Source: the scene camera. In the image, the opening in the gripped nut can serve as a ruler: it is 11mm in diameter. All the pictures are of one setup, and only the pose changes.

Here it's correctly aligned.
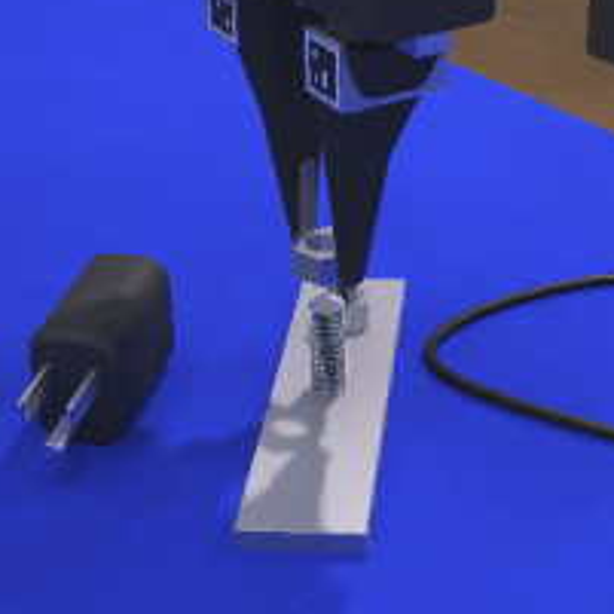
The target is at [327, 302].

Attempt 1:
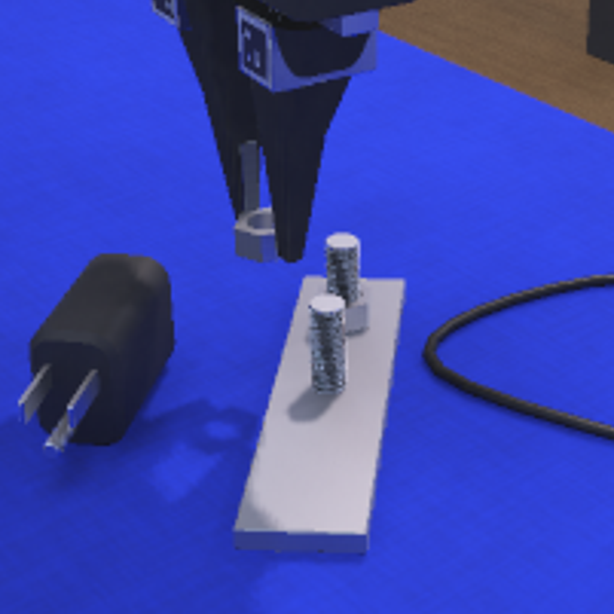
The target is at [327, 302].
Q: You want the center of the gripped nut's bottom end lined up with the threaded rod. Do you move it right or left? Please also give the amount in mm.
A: 15 mm right

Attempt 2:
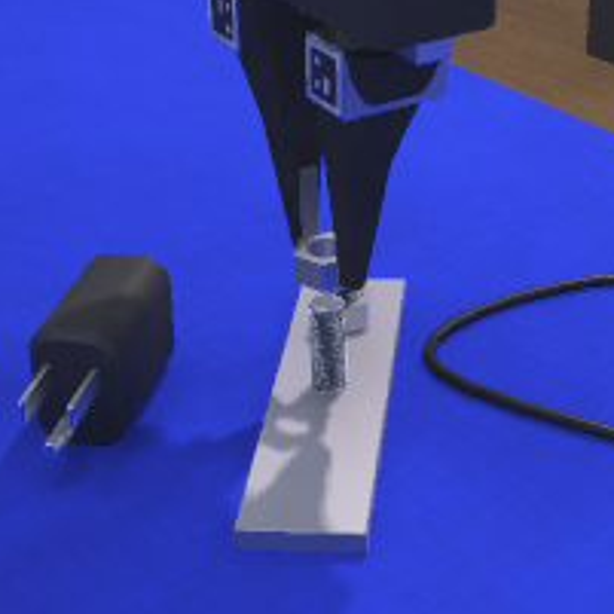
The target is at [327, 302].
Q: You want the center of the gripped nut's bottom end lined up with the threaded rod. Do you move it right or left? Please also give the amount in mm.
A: 0 mm

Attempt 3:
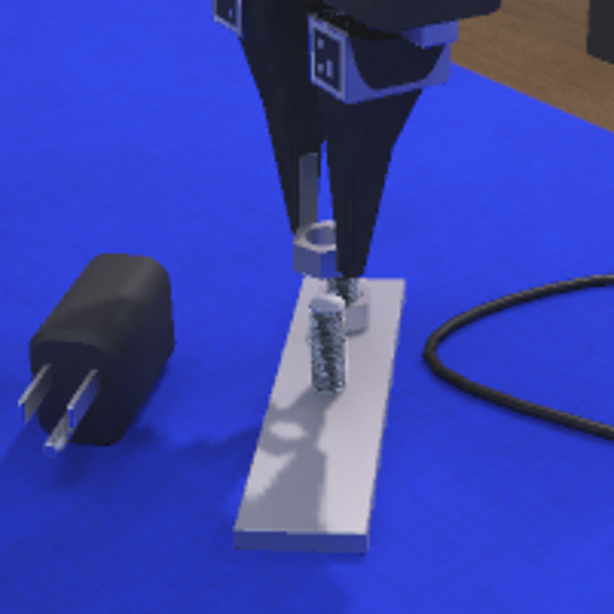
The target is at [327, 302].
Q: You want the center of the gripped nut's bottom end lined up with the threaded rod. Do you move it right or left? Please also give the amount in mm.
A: 0 mm

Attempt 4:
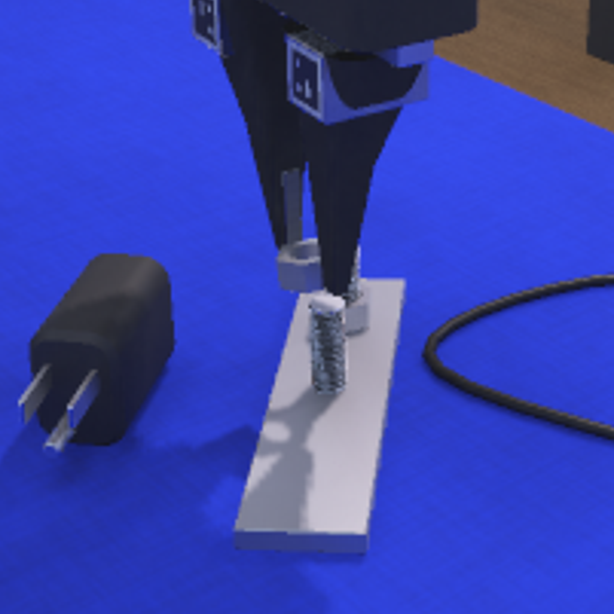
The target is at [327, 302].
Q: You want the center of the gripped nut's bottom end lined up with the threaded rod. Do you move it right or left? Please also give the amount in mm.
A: 4 mm right

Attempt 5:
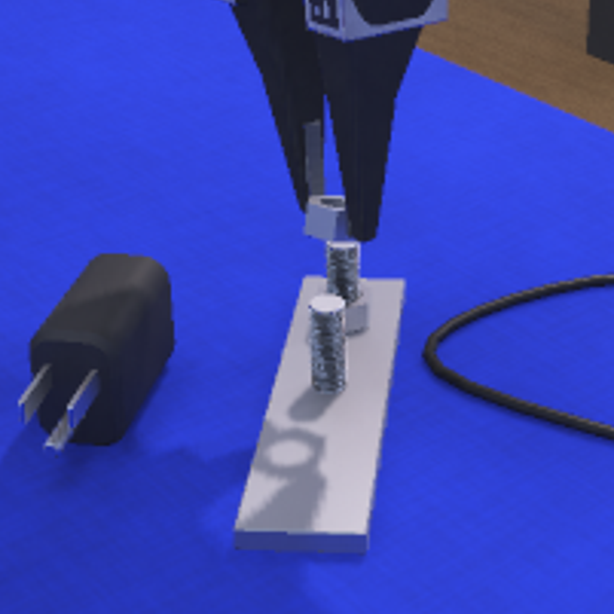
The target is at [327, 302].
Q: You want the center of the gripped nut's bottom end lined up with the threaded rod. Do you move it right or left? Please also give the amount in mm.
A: 3 mm left

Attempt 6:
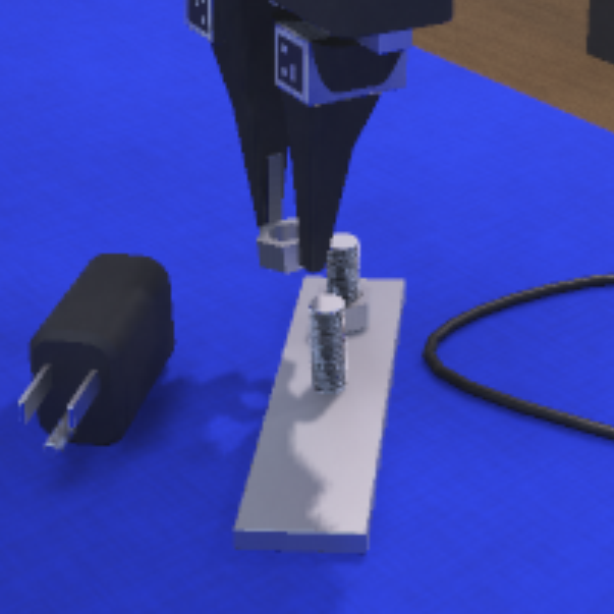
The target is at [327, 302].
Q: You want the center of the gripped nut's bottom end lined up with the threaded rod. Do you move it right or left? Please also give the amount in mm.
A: 10 mm right

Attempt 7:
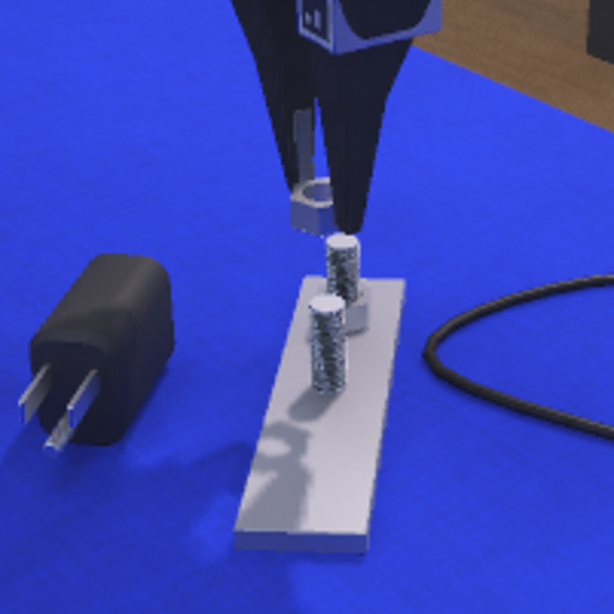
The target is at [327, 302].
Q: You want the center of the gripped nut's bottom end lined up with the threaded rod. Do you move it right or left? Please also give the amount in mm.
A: 0 mm
